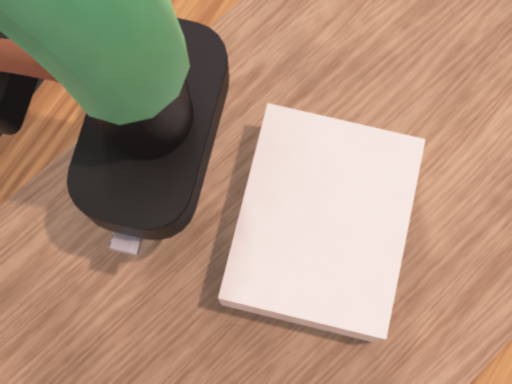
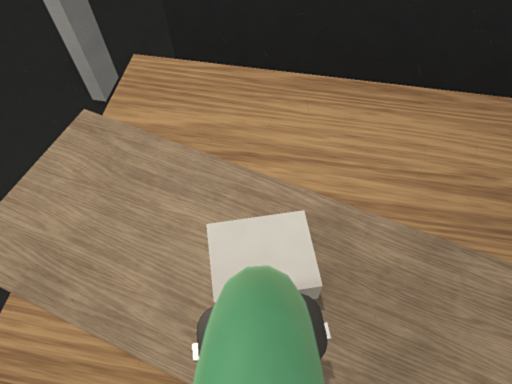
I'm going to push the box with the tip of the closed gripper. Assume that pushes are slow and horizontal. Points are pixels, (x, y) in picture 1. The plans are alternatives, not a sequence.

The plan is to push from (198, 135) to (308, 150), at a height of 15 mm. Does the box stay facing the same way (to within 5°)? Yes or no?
No

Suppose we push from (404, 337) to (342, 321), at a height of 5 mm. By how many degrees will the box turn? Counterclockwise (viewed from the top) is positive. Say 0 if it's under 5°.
-18

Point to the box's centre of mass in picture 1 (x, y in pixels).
(321, 224)

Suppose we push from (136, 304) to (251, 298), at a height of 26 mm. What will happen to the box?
It slides, and turns counterclockwise by about 15° (seen from above).

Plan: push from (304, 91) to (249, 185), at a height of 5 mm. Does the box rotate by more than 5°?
Yes

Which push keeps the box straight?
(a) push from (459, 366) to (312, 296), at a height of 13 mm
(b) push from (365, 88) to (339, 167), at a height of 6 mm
(b)
